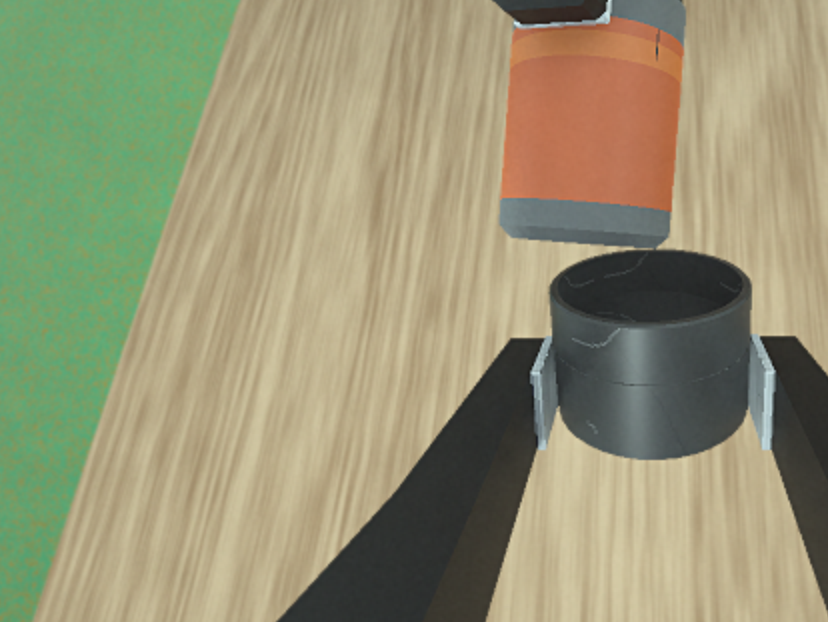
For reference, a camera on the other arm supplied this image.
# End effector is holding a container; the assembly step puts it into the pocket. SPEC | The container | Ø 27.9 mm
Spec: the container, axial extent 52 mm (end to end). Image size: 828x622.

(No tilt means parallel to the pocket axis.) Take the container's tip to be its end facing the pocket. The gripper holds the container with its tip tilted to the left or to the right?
The tip is tilted to the left.
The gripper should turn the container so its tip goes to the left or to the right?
So the tip goes to the right.
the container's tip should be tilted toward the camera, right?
no
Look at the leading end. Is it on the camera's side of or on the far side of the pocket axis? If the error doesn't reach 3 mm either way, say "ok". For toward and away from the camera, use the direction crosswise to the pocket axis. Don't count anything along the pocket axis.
camera's side
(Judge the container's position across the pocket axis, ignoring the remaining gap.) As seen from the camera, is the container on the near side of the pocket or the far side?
near
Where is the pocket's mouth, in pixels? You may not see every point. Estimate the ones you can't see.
(649, 280)
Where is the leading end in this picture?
(583, 242)
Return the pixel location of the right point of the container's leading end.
(655, 248)
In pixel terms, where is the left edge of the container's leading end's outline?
(512, 237)
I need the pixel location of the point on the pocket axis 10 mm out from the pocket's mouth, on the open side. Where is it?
(647, 226)
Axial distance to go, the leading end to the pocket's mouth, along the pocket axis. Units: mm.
9 mm
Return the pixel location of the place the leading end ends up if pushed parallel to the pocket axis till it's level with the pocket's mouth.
(587, 292)
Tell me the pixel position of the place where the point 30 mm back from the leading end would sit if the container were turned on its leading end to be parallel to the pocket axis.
(571, 50)
